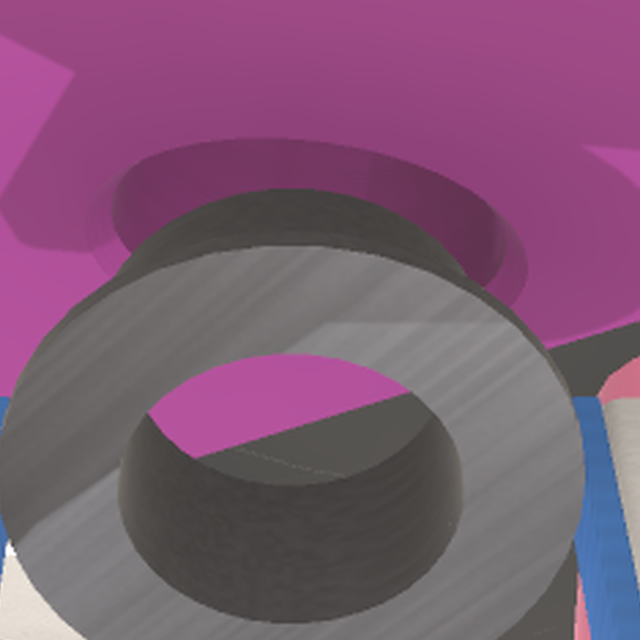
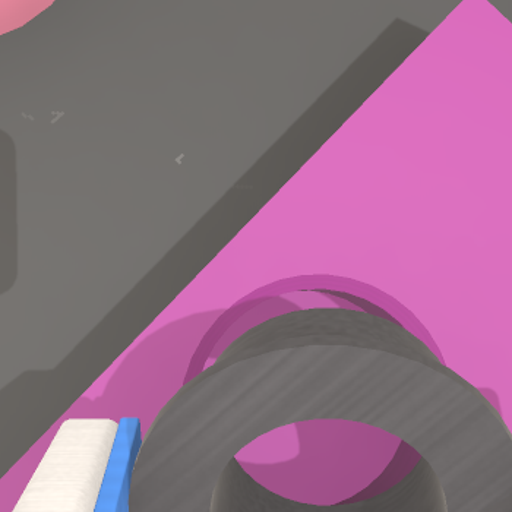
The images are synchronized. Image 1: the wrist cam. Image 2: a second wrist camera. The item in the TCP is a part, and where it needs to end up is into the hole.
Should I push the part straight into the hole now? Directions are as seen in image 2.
Not yet. Tilt the part's rear end 5° to the right and 30° toward the top of the picture, pivoting on its leading end. Then push it straight in.
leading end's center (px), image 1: [290, 361]
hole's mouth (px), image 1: [304, 257]
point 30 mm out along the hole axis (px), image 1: [264, 589]
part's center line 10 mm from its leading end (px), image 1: [290, 434]
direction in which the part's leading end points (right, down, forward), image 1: [0.00, -0.62, 0.79]
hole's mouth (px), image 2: [318, 413]
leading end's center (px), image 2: [327, 421]
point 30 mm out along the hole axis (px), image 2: [347, 442]
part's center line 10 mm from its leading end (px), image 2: [327, 472]
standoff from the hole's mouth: 10 mm
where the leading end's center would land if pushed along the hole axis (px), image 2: [319, 413]
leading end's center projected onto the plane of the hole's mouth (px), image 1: [303, 257]
